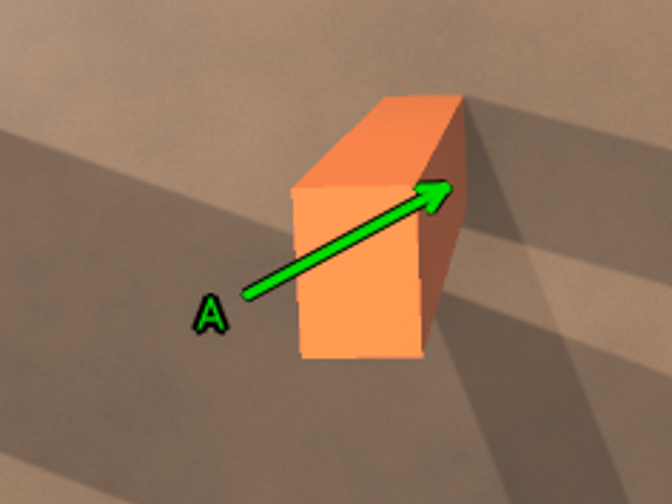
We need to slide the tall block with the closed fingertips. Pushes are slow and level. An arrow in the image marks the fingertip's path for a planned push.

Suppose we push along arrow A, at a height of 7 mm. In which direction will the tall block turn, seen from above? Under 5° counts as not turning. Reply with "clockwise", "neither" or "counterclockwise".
counterclockwise
